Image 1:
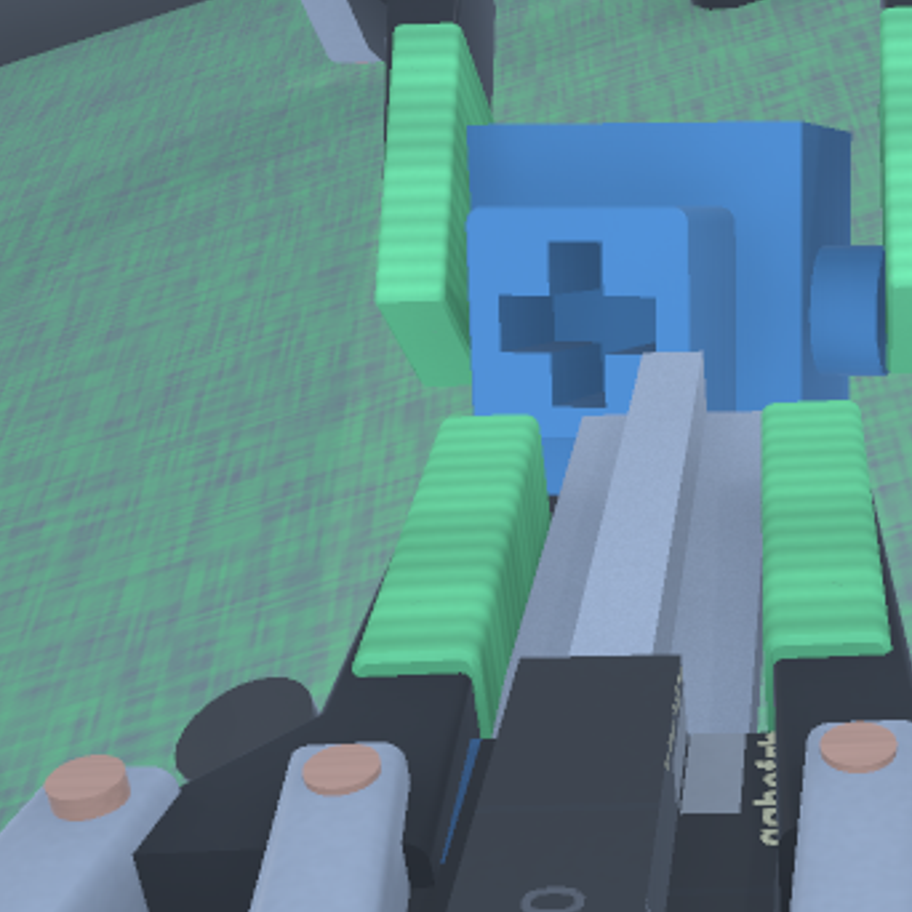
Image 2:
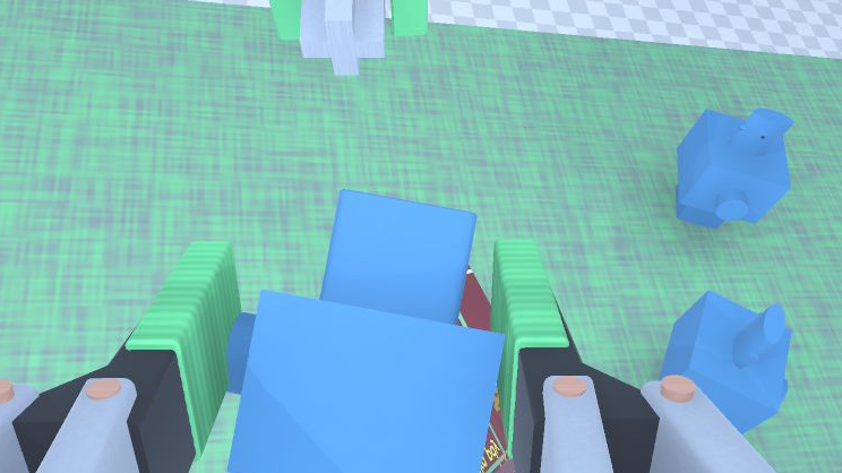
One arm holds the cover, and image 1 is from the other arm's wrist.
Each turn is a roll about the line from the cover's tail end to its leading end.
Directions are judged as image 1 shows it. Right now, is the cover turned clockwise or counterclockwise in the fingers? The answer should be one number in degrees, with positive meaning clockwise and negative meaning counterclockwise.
1.8
